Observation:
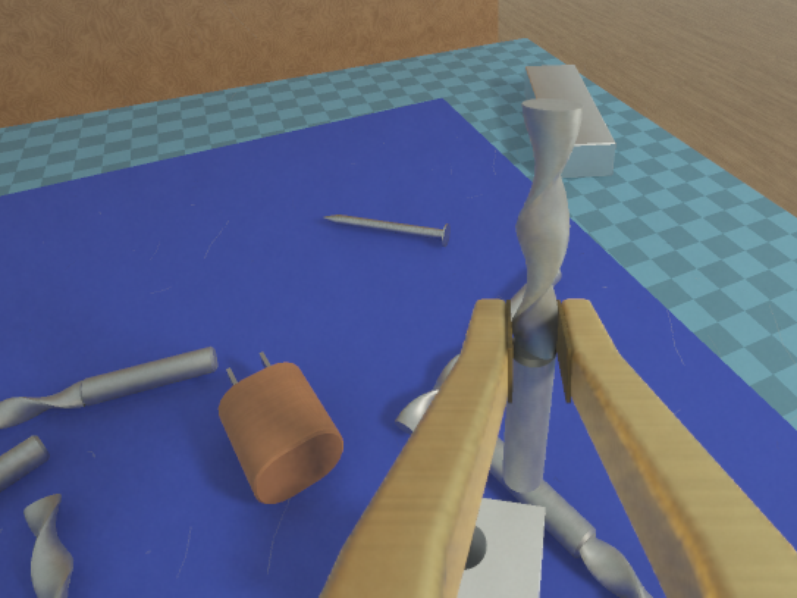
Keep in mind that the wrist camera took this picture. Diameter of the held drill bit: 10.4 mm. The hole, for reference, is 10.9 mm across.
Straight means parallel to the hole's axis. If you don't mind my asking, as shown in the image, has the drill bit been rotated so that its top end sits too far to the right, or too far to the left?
Its top end sits 2° too far to the right.
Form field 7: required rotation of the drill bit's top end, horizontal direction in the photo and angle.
Left, 2°
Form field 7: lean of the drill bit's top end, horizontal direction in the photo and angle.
Right, 2°
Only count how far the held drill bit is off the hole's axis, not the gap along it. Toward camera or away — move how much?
12.5 mm toward the camera.
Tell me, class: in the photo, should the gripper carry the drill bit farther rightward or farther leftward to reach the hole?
It should carry it farther leftward.
